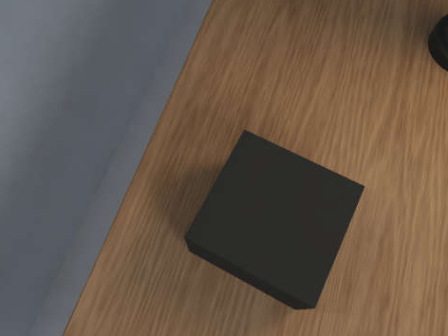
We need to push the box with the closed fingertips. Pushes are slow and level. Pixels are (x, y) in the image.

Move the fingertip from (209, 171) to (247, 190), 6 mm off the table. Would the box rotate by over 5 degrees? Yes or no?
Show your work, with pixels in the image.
In the image, it goes mostly right.
The center of mass is at (270, 221). Projected to the push's height, it's at (265, 228).
The push's line passes above the center of mass.
Pushing right, above the center of mass, turns it clockwise.
Answer: Yes
